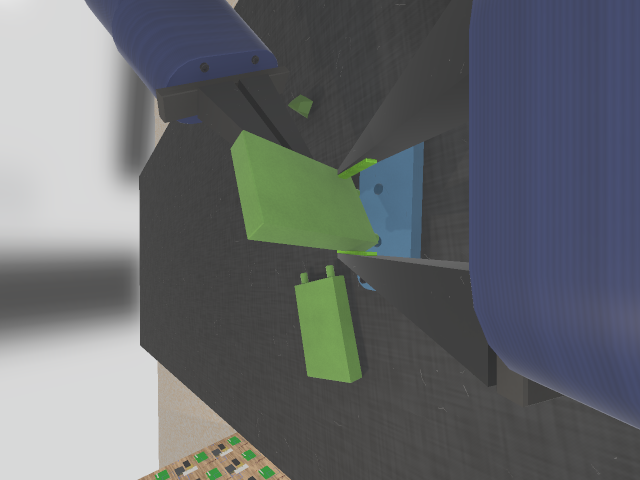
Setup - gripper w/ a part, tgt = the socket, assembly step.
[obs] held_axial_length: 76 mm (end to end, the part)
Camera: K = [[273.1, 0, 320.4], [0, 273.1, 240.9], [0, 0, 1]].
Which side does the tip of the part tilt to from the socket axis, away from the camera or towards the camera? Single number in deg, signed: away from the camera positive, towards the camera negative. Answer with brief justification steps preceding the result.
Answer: Tip at (365, 215)
50 mm back along its center line: (298, 196)
If it were straight, that would be at (295, 206)
The difference has a component of 1.6 px towards the camera
At about 1.32 px/mm, that's 1.6 / 1.32 = 1.2 mm
Its rear end leans asin(1.2 / 50) = 1° that way, so its tip points away from the camera
=> 1
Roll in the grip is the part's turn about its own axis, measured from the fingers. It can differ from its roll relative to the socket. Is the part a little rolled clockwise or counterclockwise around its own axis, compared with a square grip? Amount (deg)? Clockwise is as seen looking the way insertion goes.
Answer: counterclockwise, 29°
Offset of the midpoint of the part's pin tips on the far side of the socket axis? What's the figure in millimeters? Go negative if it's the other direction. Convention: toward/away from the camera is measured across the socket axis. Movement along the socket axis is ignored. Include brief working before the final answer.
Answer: Tip at (365, 215), socket at (377, 215)
Gap along the axis ≈ 7.3 mm
Pushed straight in, it lands at (373, 216)
Its miss has a component of 3.8 px away from the camera
Scale that way ≈ 1.38 px/mm
Offset = 3.8 / 1.38 = 2.8 mm
=> 2.8
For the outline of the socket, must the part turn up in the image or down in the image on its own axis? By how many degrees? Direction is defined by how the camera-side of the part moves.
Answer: down, 31°
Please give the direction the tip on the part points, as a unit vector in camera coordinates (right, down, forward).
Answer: [0.71, 0.10, 0.69]
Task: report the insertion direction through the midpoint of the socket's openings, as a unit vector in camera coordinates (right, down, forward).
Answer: [0.75, 0.01, 0.67]
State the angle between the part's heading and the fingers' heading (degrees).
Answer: 65°
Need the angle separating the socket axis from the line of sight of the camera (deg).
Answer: 37°
